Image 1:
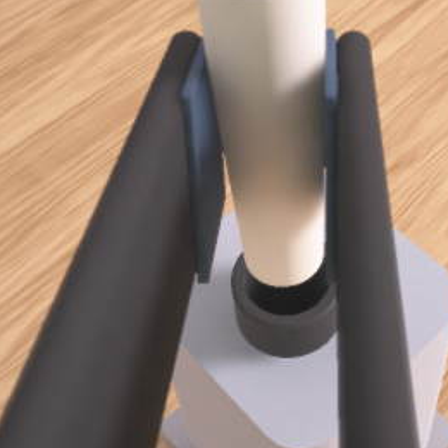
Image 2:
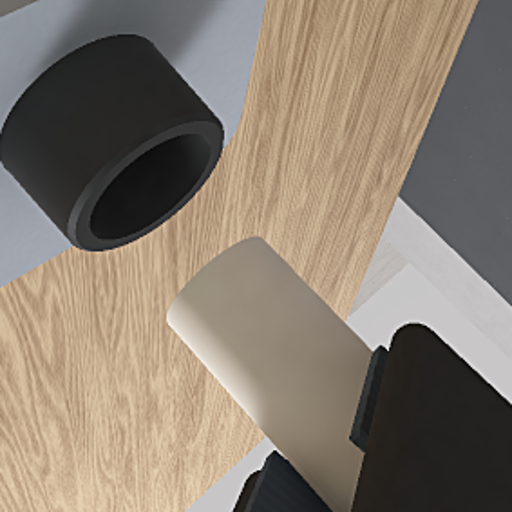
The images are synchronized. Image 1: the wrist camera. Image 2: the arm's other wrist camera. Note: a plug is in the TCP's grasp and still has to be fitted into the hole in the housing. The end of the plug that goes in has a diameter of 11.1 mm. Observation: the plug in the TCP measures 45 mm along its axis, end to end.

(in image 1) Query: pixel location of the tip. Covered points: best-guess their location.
[283, 252]
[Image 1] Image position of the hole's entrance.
[287, 276]
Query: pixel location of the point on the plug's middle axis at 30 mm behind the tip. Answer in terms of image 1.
[268, 76]
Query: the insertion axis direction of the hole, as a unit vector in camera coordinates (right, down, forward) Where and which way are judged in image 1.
[0.00, 0.67, 0.74]
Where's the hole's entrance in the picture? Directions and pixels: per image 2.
[151, 188]
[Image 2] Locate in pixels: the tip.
[216, 281]
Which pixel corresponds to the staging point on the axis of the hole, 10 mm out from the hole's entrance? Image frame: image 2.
[233, 281]
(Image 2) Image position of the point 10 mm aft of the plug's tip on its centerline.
[303, 375]
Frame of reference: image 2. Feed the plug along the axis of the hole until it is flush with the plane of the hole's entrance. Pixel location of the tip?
[133, 186]
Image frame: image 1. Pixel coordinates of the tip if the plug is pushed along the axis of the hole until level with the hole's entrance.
[286, 293]
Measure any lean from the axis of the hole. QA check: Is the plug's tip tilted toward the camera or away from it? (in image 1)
The tip is tilted 2° toward the camera.
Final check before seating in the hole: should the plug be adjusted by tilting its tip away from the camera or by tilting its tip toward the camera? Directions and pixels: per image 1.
It should be adjusted by tilting its tip 2° away from the camera.
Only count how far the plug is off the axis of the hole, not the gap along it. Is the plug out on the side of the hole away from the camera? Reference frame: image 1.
No
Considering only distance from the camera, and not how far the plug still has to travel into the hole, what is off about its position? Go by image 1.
It is too close to the camera
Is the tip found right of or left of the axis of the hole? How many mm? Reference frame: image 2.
Left, 1.0 mm
